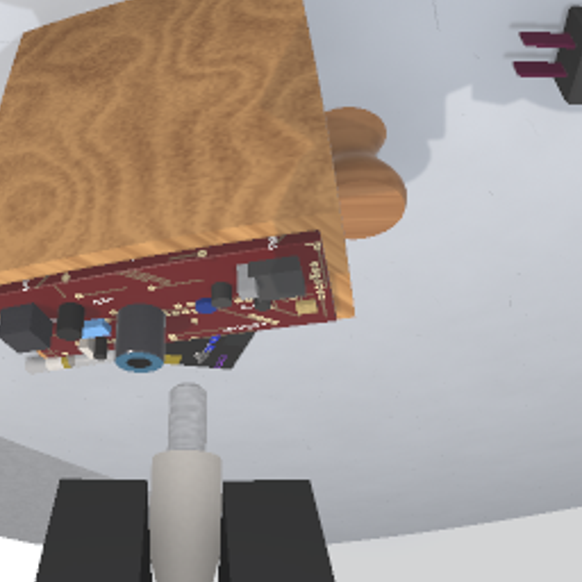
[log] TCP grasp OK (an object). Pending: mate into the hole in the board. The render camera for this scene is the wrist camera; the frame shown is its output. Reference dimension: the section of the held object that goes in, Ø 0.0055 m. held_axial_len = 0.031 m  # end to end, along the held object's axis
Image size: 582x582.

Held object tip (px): [188, 387]
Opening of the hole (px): [139, 362]
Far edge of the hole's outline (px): [139, 368]
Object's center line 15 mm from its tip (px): [186, 487]
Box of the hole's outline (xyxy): [126, 357, 152, 368]
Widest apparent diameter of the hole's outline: 26 px
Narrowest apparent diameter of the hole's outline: 11 px
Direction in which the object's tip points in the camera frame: [0.01, -0.92, 0.39]
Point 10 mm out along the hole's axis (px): [137, 404]
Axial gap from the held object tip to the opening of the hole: 23.1 mm
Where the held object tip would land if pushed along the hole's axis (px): [189, 256]
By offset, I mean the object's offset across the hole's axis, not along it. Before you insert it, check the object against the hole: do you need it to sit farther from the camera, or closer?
Farther
